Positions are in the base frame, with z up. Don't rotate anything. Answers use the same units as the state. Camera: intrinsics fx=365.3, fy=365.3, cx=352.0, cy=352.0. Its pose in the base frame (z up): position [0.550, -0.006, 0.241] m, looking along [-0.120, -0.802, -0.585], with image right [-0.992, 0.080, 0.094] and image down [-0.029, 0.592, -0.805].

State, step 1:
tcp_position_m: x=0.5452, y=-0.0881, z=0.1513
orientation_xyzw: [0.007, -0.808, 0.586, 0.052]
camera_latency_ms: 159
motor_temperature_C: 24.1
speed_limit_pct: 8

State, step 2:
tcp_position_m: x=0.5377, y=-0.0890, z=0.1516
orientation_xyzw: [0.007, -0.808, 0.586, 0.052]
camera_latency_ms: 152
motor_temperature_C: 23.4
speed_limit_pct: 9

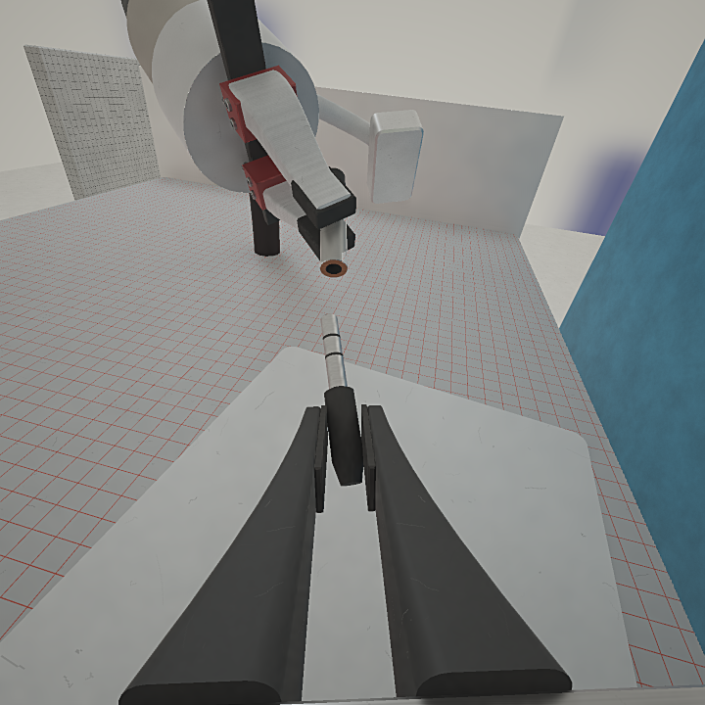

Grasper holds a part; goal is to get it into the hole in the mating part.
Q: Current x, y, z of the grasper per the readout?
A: x=0.5377, y=-0.0890, z=0.1516
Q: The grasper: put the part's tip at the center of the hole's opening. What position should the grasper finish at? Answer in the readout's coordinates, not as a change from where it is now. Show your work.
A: Now at x=0.5377, y=-0.0890, z=0.1516
Move by x=-0.0020, y=-0.0205, z=0.0101
x: 0.5377 - 0.0020 = 0.5357
y: -0.0890 - 0.0205 = -0.1095
z: 0.1516 + 0.0101 = 0.1617
Answer: x=0.5357, y=-0.1095, z=0.1617
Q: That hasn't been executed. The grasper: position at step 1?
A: x=0.5452, y=-0.0881, z=0.1513
